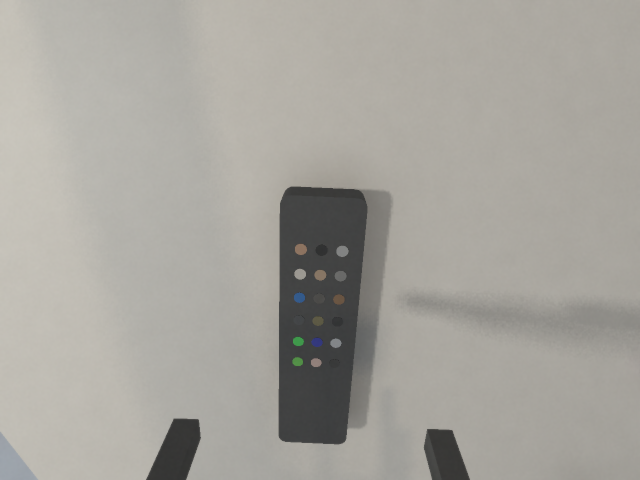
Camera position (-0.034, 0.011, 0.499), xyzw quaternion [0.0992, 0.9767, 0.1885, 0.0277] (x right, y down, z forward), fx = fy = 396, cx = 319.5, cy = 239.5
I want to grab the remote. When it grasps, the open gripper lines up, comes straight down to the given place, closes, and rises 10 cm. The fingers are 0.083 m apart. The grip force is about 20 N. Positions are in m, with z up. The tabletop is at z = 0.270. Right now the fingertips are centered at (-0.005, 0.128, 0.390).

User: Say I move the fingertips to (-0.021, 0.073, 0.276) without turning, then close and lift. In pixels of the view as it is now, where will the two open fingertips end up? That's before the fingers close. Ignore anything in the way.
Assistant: (254, 194) and (397, 200)

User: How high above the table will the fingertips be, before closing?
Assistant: 0.006 m

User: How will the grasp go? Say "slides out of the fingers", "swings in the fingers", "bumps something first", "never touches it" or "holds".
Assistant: holds
